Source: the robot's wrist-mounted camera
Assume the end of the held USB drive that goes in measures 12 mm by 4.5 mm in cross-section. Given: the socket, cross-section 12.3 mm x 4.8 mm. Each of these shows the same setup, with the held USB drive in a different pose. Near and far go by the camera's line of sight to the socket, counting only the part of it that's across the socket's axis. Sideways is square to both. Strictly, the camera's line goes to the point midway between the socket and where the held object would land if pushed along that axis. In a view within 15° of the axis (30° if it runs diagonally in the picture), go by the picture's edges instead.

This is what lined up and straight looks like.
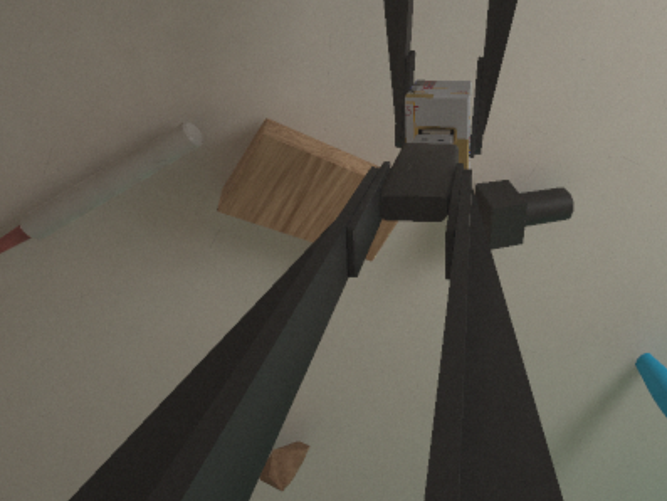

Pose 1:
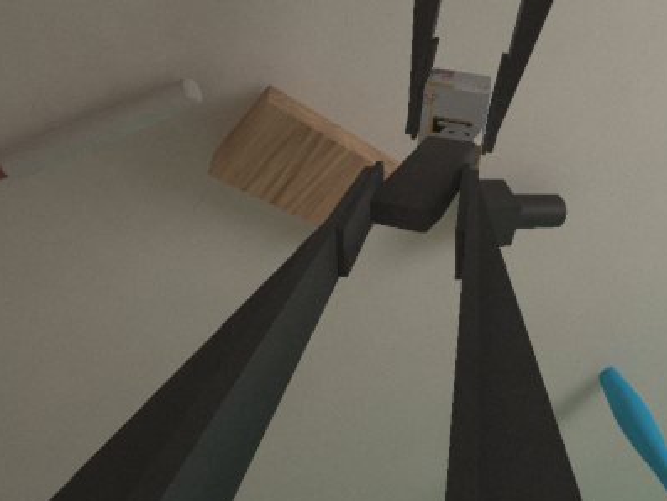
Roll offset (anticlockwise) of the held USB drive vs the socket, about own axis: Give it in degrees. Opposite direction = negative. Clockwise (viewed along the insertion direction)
8.0
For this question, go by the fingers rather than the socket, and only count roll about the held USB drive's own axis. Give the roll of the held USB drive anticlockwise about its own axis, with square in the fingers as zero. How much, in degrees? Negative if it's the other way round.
1.0
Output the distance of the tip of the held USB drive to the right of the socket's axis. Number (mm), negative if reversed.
4.6

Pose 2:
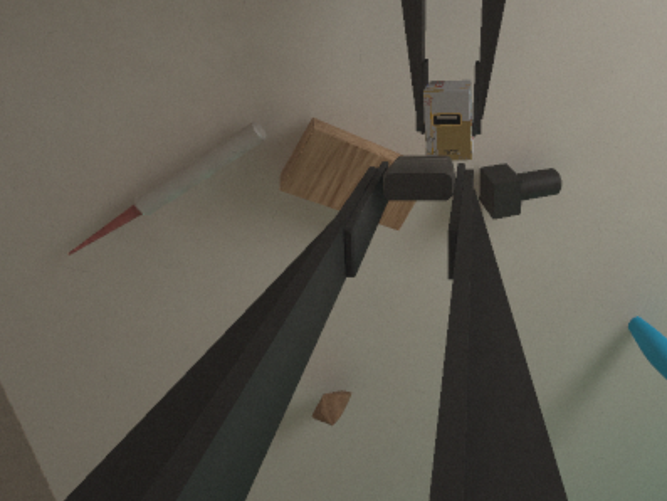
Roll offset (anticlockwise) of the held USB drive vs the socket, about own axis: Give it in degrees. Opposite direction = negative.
-2.6
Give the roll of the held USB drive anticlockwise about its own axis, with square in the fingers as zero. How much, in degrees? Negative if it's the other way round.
0.6
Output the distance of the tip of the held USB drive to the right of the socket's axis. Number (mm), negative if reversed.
-2.8

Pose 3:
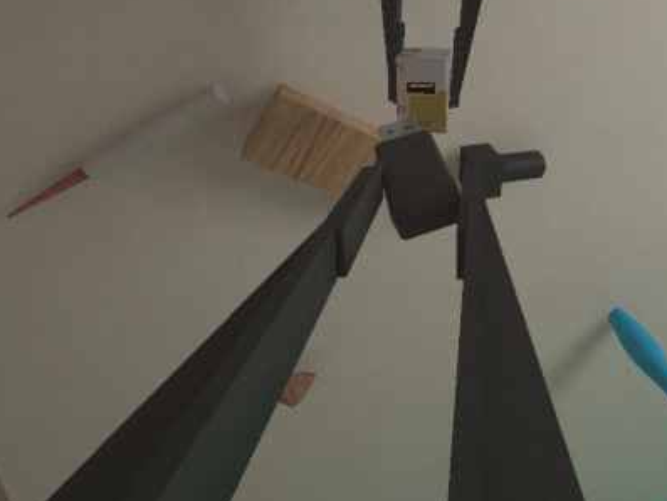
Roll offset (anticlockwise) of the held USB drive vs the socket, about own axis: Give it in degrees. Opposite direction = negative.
11.0
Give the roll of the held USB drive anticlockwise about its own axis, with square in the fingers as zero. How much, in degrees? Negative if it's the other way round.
9.1
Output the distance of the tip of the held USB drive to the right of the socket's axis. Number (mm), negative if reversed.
-1.1

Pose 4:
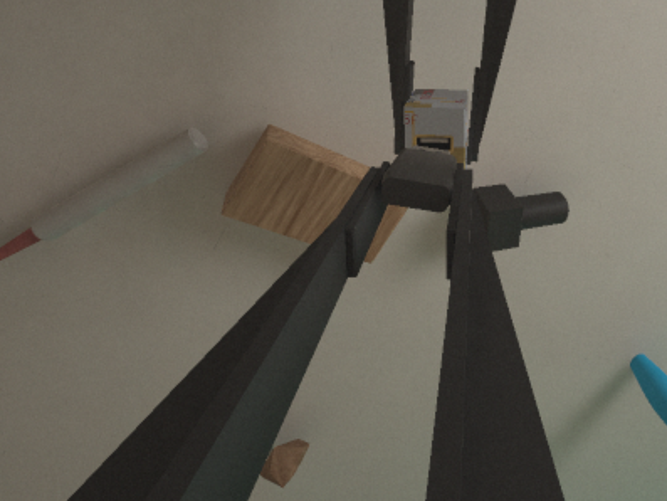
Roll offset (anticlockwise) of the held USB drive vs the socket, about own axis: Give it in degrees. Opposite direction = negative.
-8.5
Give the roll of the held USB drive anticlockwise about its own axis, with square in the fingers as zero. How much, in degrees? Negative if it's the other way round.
-8.6
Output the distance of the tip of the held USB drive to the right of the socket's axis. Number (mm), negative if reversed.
0.0

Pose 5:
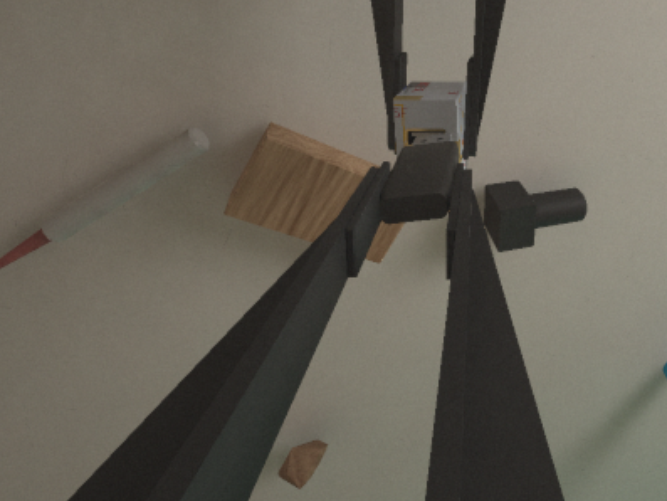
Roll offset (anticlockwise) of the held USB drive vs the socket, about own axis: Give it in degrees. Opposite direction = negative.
6.0
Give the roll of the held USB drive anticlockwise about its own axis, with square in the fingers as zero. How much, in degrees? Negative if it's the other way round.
8.1
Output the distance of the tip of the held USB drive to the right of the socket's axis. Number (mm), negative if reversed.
3.0

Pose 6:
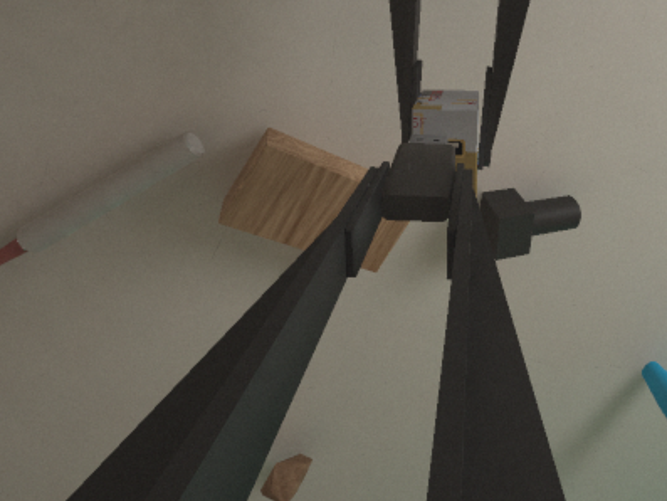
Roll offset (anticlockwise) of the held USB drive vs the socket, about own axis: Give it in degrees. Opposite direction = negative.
-2.0
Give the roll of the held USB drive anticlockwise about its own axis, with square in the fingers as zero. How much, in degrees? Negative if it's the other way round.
-2.0
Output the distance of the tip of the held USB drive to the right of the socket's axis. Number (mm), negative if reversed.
-5.4

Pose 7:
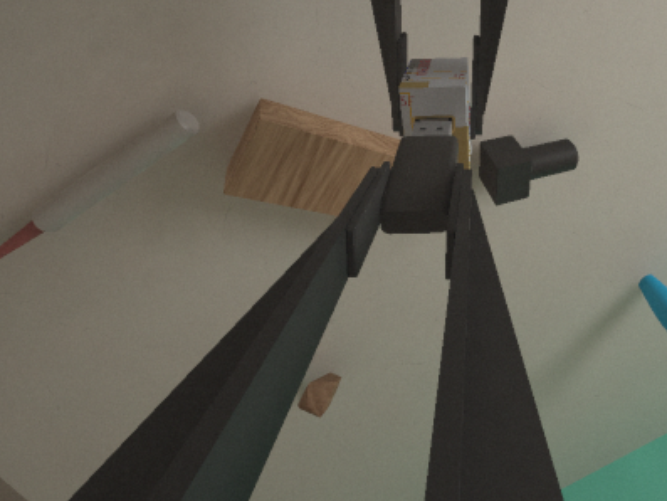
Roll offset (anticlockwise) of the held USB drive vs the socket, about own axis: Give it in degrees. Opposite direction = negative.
0.0
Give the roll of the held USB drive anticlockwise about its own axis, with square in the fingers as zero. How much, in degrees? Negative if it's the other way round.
2.8
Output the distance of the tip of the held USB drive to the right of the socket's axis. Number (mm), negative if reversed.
-0.1
